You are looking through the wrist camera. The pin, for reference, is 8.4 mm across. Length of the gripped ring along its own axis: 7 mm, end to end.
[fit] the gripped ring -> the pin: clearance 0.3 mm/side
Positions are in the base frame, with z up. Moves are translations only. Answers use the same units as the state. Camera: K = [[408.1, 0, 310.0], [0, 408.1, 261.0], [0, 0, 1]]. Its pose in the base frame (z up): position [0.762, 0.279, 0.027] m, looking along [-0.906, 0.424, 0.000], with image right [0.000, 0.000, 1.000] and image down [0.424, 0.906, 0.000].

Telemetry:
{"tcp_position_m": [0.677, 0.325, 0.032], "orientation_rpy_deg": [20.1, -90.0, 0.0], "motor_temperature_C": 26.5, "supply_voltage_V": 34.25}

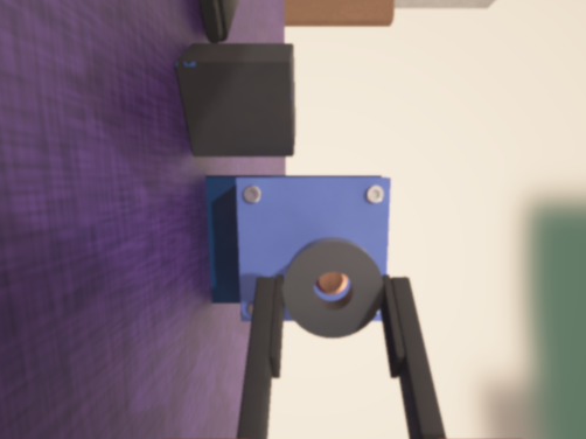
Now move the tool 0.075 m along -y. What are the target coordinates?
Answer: [0.677, 0.250, 0.032]
